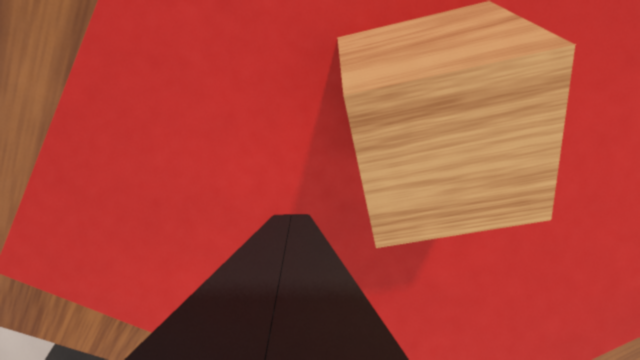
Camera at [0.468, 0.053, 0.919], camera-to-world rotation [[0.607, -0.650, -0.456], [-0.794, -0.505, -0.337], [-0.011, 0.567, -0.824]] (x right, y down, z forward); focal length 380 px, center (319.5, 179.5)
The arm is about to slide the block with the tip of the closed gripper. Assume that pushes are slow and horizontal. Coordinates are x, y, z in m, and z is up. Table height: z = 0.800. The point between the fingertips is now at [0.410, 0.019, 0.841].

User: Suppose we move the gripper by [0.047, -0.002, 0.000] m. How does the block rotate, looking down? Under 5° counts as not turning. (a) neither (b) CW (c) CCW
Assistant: b

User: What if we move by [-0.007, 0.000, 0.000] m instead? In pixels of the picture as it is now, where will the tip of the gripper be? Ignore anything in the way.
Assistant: [277, 234]
